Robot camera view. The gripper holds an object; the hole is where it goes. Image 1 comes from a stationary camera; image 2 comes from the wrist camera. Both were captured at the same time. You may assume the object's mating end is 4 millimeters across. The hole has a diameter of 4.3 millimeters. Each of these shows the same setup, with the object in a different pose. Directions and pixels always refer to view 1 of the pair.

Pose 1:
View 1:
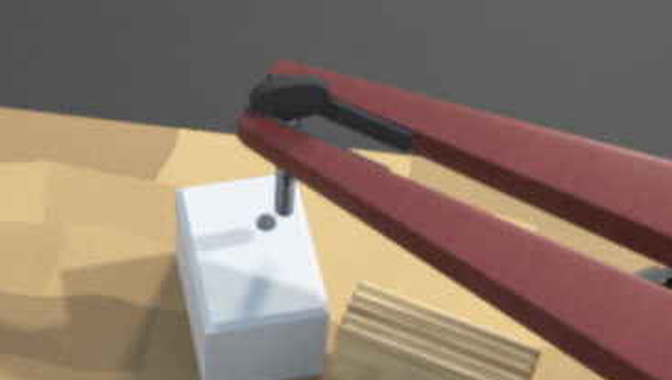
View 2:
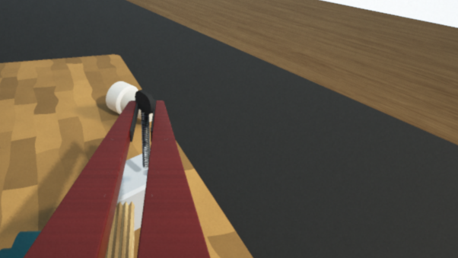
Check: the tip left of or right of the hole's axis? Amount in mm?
right, 3 mm
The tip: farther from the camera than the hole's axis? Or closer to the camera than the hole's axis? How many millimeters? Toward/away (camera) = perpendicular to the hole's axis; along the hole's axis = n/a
closer, 1 mm
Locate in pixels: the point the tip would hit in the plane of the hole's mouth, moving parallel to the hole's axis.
(282, 229)

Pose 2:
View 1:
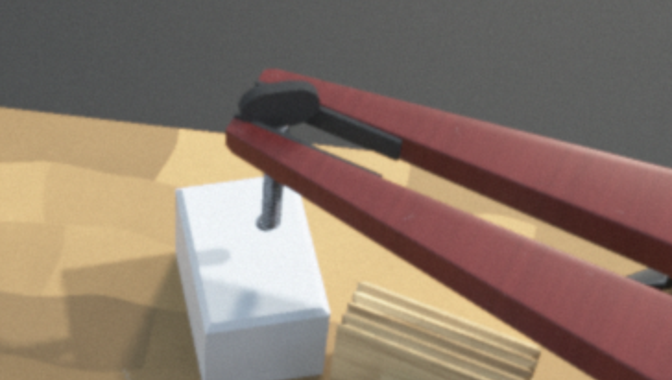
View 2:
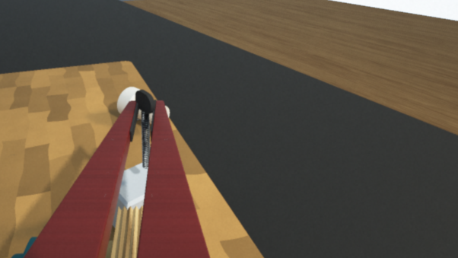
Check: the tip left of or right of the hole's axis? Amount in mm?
right, 1 mm
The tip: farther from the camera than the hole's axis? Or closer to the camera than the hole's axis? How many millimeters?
closer, 6 mm
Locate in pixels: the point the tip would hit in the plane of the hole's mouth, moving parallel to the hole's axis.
(269, 247)
